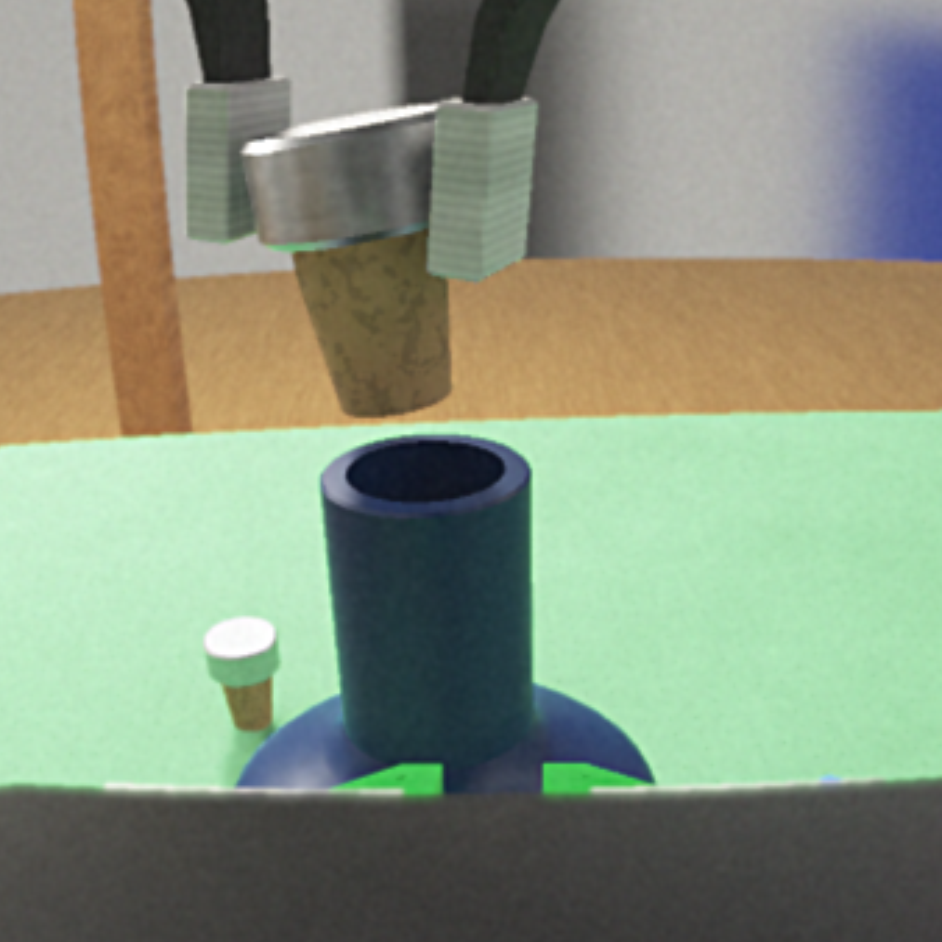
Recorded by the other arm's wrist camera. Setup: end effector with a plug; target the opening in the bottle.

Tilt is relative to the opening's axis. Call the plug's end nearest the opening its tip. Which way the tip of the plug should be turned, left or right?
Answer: It should be turned to the left.
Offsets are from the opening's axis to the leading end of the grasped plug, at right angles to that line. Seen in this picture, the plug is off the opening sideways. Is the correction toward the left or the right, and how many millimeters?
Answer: Toward the right, 2.7 mm
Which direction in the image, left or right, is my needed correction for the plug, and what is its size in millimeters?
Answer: Right, 2.7 mm
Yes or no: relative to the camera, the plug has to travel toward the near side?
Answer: Yes
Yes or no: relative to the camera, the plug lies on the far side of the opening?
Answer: Yes
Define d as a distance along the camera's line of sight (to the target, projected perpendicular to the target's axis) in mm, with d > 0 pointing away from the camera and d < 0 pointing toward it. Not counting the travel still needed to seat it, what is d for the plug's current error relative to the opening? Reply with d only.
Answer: 9.8
